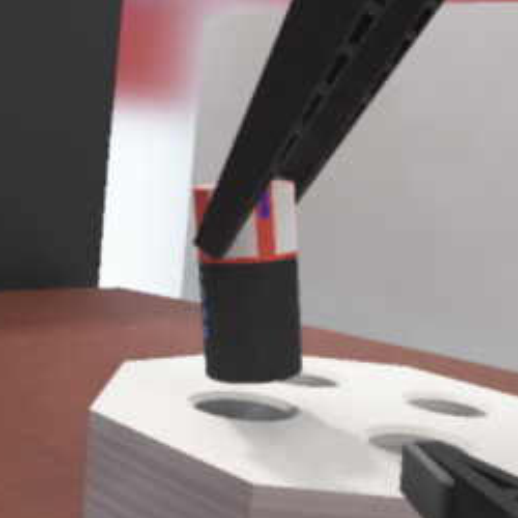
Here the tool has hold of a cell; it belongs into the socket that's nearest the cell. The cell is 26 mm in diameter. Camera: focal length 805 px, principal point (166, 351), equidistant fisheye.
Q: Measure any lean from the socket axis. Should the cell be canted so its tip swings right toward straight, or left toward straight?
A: Left

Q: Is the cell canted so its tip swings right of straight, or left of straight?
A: Right

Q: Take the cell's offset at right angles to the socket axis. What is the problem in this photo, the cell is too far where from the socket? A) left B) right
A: B

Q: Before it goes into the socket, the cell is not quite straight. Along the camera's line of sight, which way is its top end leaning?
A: Toward the camera

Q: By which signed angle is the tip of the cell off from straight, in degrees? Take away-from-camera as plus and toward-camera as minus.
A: +3.1°

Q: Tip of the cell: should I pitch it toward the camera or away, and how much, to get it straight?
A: Toward, 3.1°
